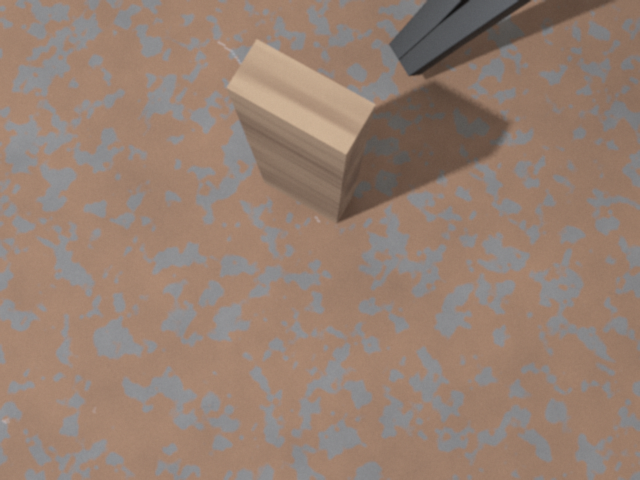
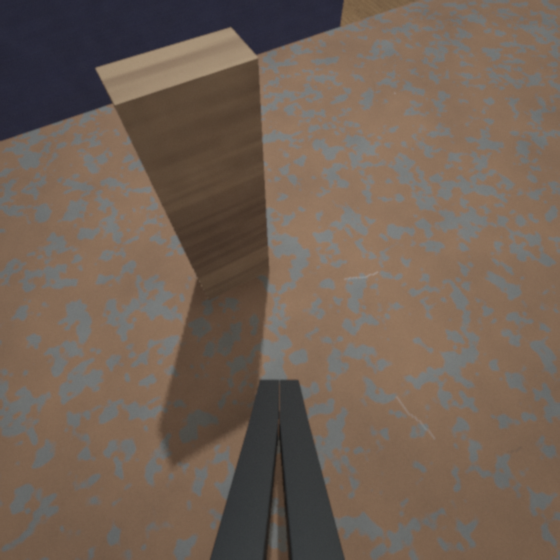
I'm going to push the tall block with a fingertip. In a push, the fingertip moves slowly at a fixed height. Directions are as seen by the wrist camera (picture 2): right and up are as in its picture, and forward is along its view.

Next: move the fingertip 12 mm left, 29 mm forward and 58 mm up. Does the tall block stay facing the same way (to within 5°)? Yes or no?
No
